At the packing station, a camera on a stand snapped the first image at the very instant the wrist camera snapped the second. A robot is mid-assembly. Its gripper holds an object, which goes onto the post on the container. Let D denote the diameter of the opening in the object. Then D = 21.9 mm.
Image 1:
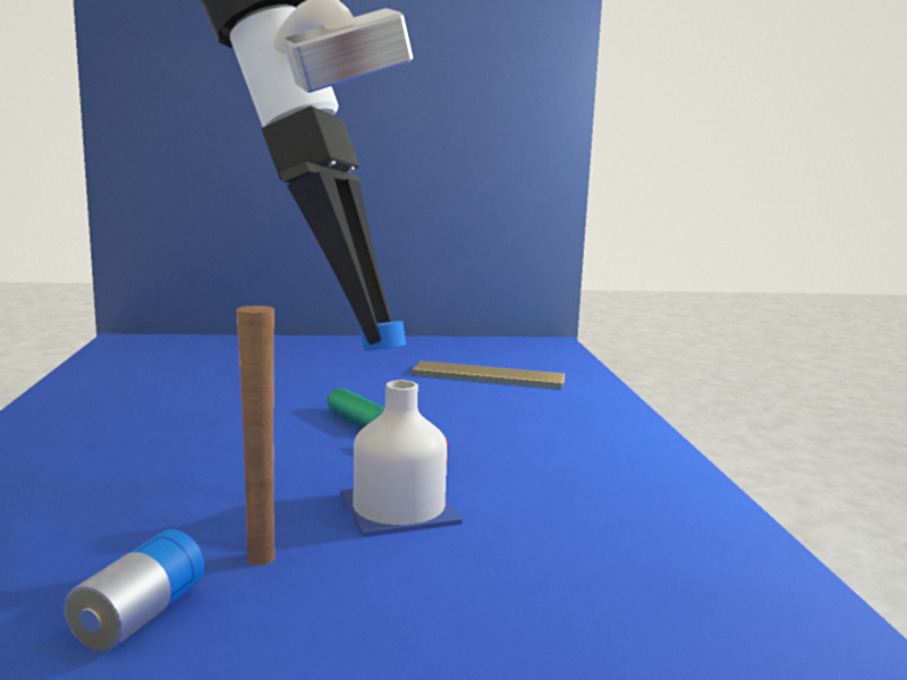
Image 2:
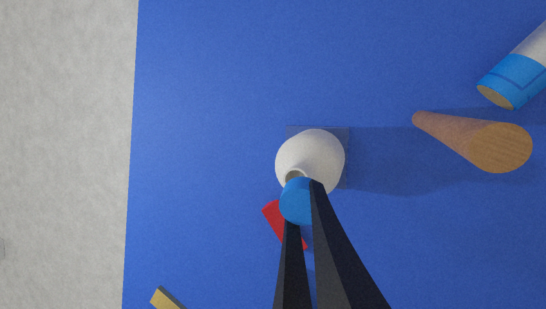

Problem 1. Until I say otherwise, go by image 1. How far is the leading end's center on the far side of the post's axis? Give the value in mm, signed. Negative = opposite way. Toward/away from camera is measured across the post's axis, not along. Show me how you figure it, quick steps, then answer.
Image 1: leading end at (384, 347), post at (401, 384)
Image 2: leading end at (303, 194), post at (295, 180)
Let g be the gap along the axis, d the offset away from image 1's camera, and s the offset to the right in image 1
s ≈ -11.0 mm
In image 1 it looks 22.7 mm out along the axis: 0.96 g + 0.29 d = 22.7
In image 2 it looks 3.5 mm out along the axis: 0.39 g + 0.86 d + 0.32 s = 3.5
Solving: g = 24.5 mm, d = -3.0 mm
Final answer: -3.0
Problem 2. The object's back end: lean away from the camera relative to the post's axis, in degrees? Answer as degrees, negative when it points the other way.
10
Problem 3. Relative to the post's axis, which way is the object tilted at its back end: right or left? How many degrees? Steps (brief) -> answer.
Leading end at (384, 347)
10 mm back along its center line: (382, 331)
If it were straight, that would be at (385, 331)
The difference has a component of 2.6 px left
At about 1.63 px/mm, that's 2.6 / 1.63 = 1.6 mm
Its back end leans asin(1.6 / 10) = 9° that way, so its leading end points right
Final answer: left, 9 degrees
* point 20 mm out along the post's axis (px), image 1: (402, 353)
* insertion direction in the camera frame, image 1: [-0.04, 0.97, 0.24]
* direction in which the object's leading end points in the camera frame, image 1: [0.13, 0.99, 0.08]
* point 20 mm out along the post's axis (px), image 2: (288, 189)
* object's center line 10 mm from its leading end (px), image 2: (301, 203)
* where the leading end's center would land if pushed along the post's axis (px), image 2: (310, 182)
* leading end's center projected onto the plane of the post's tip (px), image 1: (384, 385)
